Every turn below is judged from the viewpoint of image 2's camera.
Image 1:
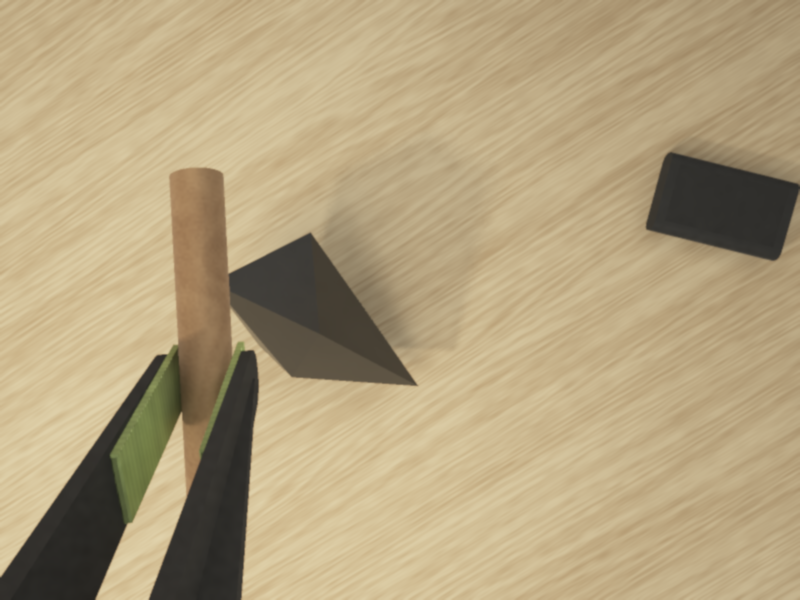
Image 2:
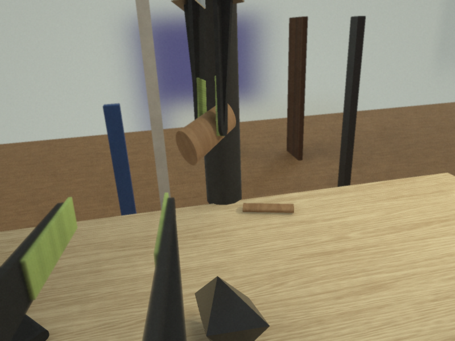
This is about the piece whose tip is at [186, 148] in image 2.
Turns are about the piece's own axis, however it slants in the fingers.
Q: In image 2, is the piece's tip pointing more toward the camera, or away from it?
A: toward
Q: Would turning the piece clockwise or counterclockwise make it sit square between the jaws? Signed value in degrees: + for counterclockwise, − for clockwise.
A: -17
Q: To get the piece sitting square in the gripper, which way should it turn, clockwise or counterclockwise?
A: clockwise
